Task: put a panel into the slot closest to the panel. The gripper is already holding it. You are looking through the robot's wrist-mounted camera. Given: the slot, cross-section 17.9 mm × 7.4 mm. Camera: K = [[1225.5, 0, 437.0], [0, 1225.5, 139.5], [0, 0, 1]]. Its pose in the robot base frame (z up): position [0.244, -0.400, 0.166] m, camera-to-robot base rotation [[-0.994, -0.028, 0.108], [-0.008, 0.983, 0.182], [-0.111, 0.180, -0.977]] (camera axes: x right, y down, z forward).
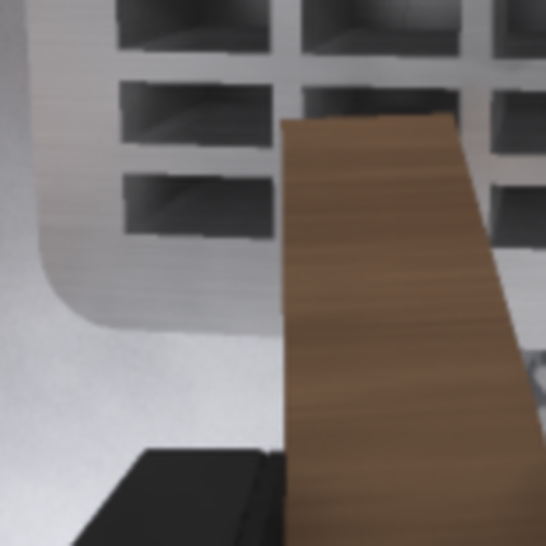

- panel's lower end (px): x=367, y=145
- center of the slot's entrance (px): x=380, y=119
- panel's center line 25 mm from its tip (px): x=387, y=284
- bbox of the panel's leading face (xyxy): [280, 113, 452, 177]
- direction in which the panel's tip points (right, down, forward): [-0.12, -0.47, 0.88]
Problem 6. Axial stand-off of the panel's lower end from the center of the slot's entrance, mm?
Can't tell exactly from nearly end-on: roughly 2 to 17 mm. A look from the side would settle it.
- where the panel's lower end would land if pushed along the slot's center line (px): x=386, y=124
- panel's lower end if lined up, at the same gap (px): x=361, y=139
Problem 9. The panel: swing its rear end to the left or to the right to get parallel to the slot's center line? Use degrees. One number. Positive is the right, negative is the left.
-13
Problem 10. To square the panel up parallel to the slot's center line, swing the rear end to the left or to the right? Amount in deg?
13° left
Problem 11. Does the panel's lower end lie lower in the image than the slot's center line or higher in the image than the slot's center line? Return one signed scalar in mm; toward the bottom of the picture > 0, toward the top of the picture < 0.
1
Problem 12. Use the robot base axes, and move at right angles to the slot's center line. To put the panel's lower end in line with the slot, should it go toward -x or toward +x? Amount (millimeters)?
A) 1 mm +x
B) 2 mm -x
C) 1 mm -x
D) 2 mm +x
A
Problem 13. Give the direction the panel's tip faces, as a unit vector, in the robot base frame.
[0.22, -0.30, -0.93]
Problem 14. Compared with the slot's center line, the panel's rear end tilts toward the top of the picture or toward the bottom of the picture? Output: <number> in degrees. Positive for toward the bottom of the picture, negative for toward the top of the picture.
17
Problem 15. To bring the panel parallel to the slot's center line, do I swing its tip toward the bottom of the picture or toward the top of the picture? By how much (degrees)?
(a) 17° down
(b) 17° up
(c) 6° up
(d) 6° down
a
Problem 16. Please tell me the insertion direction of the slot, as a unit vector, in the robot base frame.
[0.00, 0.00, -1.00]
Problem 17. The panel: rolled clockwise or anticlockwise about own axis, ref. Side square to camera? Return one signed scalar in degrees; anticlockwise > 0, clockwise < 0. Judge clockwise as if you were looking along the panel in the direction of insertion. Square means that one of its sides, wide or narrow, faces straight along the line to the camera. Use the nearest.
-7
